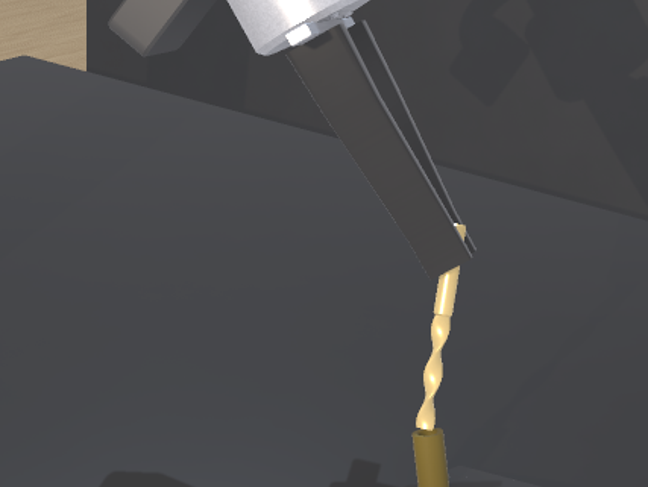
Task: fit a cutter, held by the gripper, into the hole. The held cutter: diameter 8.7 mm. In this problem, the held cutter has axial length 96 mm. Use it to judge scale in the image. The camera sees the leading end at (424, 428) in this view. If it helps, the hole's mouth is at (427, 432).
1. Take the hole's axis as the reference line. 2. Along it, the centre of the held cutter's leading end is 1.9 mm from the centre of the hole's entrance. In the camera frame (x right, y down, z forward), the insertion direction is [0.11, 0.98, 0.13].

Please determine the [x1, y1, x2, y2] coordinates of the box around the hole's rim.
[417, 429, 437, 435]

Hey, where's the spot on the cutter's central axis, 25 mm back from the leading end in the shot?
(433, 375)

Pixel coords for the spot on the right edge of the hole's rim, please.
(437, 431)

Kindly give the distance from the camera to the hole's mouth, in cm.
66.9 cm

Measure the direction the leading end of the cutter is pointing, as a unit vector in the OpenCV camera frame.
[-0.16, 0.99, -0.03]

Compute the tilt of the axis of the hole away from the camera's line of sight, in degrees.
73

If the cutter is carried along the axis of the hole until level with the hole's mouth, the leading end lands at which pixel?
(424, 432)

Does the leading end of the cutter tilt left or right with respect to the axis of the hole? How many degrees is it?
16° left

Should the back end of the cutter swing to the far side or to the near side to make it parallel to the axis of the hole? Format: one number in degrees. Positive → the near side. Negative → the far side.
+9

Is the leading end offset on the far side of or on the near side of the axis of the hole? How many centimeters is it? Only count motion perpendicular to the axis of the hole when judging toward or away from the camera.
Hard to tell from this view: probably between 0.80 cm to the near side and 0.30 cm to the far side. I'd look again from closer, or from another side.
